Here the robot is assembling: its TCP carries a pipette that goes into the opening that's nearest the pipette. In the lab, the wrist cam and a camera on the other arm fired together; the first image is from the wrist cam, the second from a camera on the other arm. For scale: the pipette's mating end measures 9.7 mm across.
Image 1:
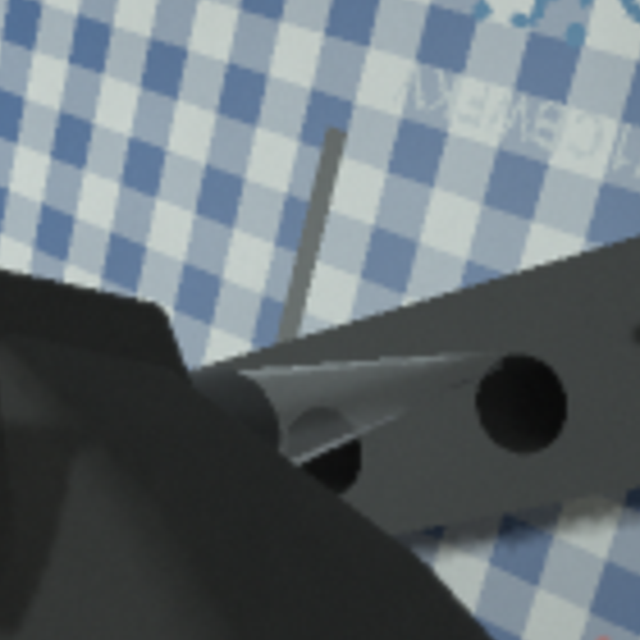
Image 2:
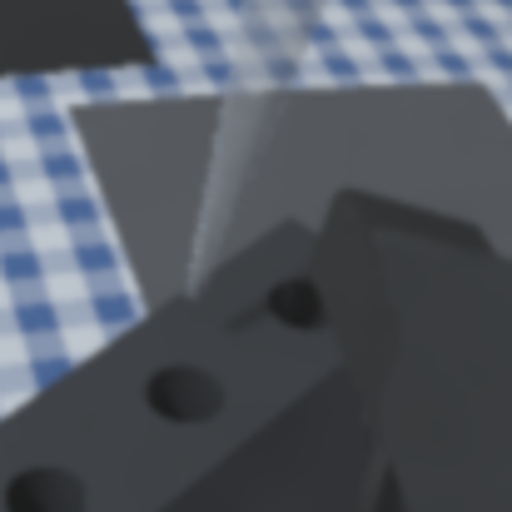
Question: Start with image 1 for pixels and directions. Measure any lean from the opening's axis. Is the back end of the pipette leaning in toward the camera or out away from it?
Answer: toward
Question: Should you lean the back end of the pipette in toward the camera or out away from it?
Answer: away
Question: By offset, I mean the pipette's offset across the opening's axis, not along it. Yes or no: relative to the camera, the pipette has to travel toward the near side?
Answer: No
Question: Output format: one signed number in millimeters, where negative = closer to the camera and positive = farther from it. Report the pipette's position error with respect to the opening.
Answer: -5.1
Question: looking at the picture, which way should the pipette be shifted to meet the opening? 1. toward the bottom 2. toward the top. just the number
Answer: 1
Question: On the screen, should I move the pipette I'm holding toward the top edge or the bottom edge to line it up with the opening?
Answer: bottom
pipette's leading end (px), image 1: [491, 361]
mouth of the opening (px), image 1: [520, 404]
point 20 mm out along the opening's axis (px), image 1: [397, 431]
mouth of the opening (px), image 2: [184, 394]
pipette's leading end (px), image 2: [193, 295]
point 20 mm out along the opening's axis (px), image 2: [203, 277]
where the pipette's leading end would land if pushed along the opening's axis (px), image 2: [184, 355]
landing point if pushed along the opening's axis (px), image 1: [555, 348]
